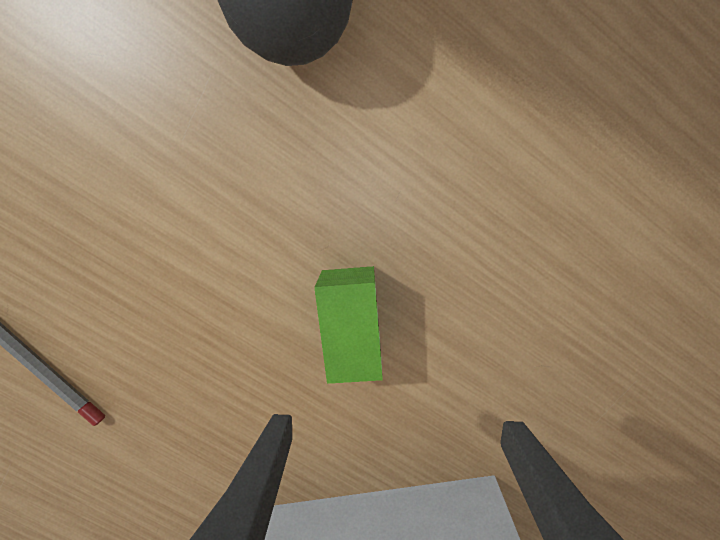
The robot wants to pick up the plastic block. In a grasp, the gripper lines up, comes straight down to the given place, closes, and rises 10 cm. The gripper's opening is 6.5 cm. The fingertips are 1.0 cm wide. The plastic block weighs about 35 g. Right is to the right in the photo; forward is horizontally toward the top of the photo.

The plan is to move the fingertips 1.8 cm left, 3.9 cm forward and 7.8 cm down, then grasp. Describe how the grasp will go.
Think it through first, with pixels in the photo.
Open fingertips: [284, 249] and [417, 251]
Their height above the table: 1.1 cm
Way in: clear.
Between the pads: nothing. They close 0.6 cm to the side of it.
Answer: The fingers miss it, and close on air.
